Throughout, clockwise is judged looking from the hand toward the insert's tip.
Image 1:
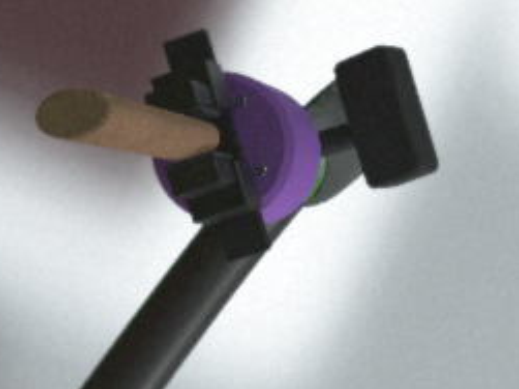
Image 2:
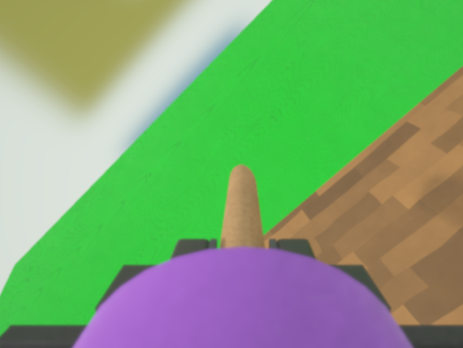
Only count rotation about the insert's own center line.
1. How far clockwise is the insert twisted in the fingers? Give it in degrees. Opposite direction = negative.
-8.3

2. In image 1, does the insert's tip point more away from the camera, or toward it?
Toward
